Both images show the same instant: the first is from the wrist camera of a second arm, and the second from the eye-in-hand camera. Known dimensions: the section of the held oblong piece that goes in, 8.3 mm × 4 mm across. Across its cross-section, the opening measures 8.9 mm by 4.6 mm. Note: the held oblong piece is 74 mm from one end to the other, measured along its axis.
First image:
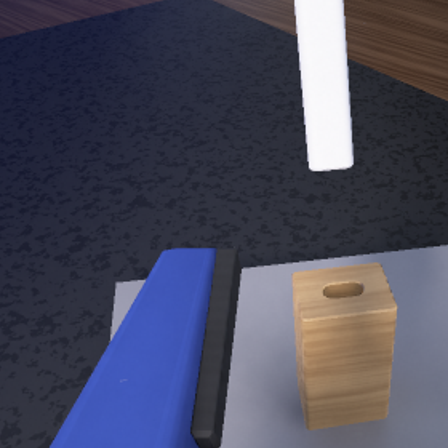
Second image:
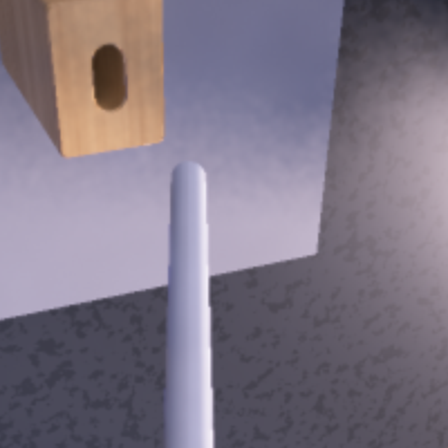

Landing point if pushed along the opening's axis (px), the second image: [111, 97]
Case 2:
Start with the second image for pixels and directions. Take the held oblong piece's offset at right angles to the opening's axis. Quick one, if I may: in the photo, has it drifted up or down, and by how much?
Down, 2.6 mm
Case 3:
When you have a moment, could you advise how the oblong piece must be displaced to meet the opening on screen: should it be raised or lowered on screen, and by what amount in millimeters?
Raised, 2.6 mm
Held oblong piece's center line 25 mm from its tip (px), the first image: [320, 22]
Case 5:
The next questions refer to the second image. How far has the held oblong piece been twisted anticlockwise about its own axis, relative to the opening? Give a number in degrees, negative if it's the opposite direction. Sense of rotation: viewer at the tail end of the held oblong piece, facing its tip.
0
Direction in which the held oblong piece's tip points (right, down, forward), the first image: [0.07, 0.93, 0.35]
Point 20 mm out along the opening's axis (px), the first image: [344, 212]
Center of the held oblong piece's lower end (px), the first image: [331, 168]
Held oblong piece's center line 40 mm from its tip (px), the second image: [188, 409]
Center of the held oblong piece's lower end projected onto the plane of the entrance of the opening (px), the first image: [331, 291]
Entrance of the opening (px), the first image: [343, 289]
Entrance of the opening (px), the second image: [109, 79]
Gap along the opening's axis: 0.0303 m
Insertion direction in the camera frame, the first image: [-0.02, 0.76, 0.65]
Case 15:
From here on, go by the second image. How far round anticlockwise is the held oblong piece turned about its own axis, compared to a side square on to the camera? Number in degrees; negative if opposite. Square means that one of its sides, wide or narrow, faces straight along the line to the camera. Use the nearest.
0
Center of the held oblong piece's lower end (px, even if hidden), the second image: [188, 193]
